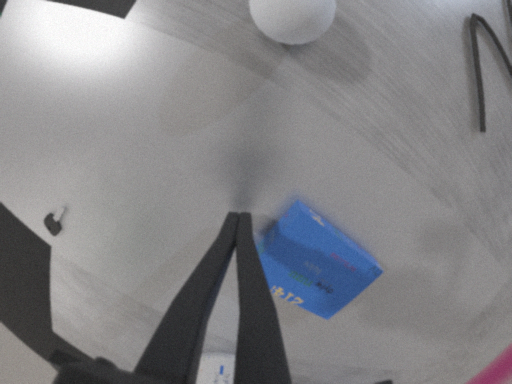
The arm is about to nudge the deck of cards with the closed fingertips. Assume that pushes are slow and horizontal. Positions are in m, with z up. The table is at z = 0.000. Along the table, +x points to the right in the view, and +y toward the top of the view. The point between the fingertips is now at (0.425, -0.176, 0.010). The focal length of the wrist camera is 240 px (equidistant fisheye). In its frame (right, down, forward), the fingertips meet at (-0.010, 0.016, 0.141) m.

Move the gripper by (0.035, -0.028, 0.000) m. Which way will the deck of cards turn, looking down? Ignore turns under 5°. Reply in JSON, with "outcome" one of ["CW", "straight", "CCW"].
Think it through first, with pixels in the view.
The push goes from (239, 218) to (294, 256).
In the view, it goes mostly right.
The center of mass is at (315, 268).
The push's line passes through the center of mass.
Pushing right, through the center of mass, slides it with almost no turn.
Answer: {"outcome": "straight"}
